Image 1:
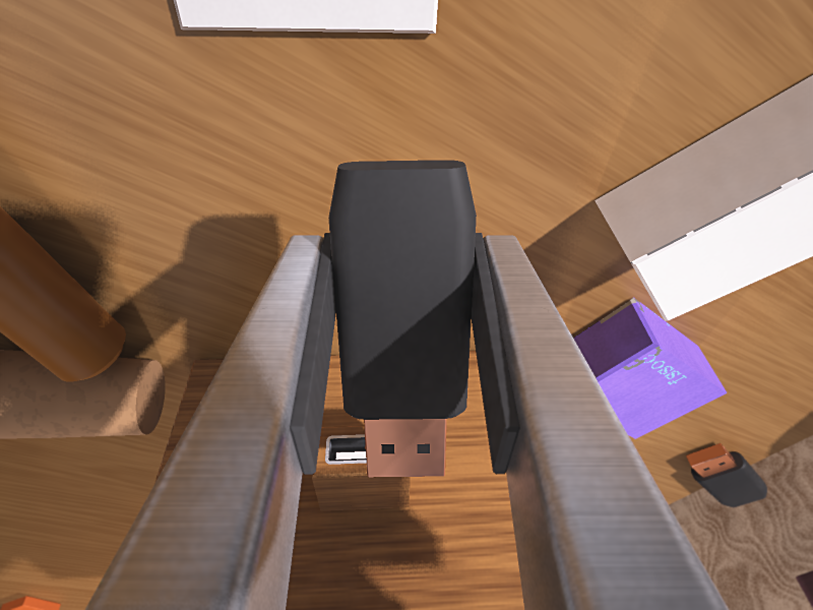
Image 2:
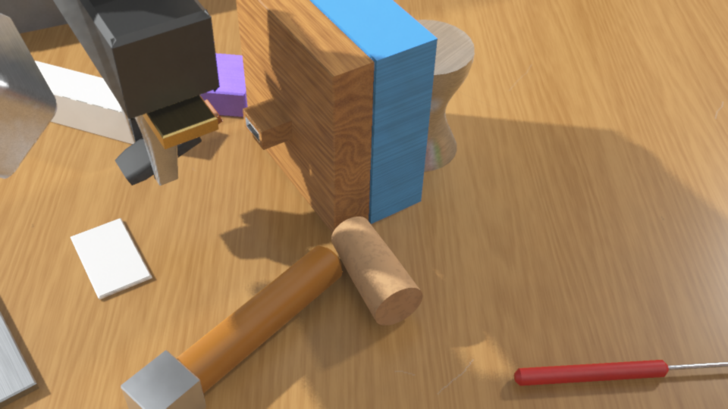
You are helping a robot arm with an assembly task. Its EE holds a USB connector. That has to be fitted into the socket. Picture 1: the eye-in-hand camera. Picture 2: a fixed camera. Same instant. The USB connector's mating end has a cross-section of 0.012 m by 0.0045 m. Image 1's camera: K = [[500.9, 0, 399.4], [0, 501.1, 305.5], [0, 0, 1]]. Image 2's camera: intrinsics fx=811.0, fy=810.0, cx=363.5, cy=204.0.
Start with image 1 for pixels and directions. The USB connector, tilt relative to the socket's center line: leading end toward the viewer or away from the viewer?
Toward
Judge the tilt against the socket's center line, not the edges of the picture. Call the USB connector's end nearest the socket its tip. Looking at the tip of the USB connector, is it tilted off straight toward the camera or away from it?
Toward
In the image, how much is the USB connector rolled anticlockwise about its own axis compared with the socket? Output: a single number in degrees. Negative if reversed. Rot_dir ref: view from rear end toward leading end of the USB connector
-2
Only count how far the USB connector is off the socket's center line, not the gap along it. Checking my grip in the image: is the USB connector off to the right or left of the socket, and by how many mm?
Right, 8 mm
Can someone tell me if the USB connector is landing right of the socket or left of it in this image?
It's landing right of it.
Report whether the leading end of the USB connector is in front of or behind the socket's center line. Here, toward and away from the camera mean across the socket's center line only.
In front
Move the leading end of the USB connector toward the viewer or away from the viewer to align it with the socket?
Away
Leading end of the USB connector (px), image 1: (406, 467)
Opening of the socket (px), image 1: (361, 448)
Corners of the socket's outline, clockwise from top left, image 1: (329, 438), (393, 436), (394, 458), (328, 461)
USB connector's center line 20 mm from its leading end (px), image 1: (404, 358)
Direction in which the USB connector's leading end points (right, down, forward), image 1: [0.02, 0.90, 0.43]
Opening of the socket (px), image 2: (252, 129)
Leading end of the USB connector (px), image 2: (215, 110)
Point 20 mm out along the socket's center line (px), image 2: (210, 145)
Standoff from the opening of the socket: 13 mm
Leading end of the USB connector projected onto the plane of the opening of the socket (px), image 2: (242, 100)
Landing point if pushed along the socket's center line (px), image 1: (405, 503)
